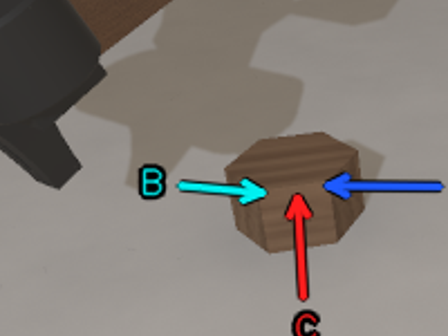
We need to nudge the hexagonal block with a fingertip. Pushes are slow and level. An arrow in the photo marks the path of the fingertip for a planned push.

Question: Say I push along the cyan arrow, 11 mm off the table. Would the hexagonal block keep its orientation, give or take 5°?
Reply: Yes.

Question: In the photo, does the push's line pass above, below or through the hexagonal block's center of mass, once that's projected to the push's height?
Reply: Through it

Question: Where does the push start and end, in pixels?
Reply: From (181, 185) to (261, 192)
